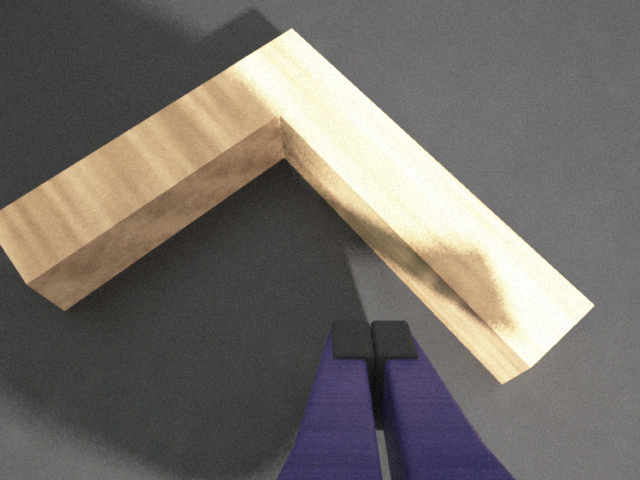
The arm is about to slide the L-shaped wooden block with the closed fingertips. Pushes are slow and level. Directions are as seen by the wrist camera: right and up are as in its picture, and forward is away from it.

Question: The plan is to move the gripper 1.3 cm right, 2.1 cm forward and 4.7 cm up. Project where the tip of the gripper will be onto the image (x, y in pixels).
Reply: (413, 152)

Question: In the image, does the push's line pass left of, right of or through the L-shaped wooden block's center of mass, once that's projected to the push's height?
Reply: Right of it

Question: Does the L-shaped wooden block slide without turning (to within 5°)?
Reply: No

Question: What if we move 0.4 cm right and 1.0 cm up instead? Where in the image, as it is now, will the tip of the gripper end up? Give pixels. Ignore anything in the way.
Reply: (387, 308)
